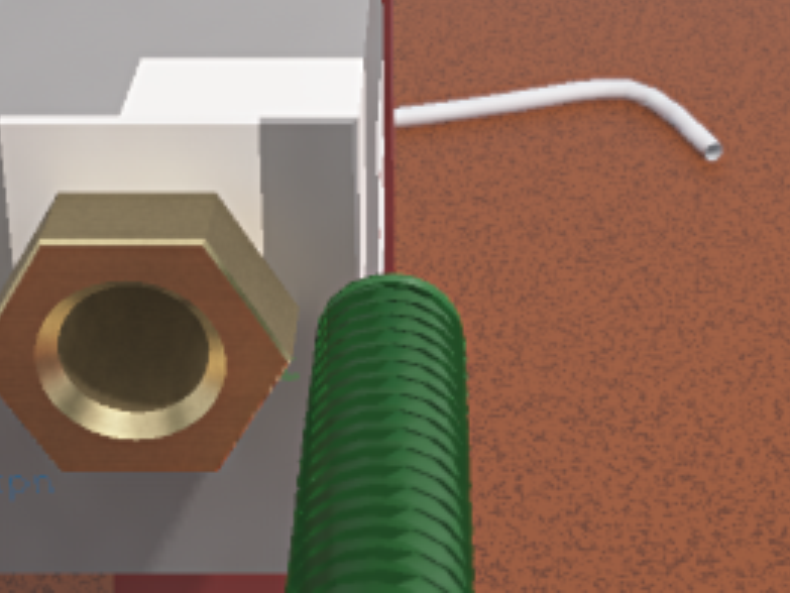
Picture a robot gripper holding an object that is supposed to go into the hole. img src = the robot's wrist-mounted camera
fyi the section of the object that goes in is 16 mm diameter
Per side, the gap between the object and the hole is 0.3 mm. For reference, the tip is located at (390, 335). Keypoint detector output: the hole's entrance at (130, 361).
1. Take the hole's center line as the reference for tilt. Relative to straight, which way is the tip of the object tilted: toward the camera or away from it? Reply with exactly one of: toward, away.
away
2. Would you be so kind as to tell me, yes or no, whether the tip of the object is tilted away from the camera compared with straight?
Yes
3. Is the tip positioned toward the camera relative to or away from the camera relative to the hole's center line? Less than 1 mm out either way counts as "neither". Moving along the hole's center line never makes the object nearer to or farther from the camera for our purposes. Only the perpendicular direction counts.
Toward
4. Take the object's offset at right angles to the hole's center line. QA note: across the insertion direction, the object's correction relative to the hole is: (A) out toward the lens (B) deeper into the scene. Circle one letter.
B
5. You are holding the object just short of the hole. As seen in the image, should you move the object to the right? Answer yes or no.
No
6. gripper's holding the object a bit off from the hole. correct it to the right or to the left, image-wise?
to the left
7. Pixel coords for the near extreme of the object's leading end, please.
(402, 275)
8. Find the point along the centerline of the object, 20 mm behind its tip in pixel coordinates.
(385, 457)
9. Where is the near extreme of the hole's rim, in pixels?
(139, 297)
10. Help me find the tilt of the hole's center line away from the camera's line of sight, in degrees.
38
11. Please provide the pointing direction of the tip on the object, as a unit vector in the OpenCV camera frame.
[-0.01, -0.30, 0.95]
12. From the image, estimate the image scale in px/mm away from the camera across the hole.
7.6
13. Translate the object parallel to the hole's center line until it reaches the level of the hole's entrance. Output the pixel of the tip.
(391, 309)
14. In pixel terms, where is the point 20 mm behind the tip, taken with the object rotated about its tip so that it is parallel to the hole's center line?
(384, 466)
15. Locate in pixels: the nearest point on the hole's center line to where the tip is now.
(122, 389)
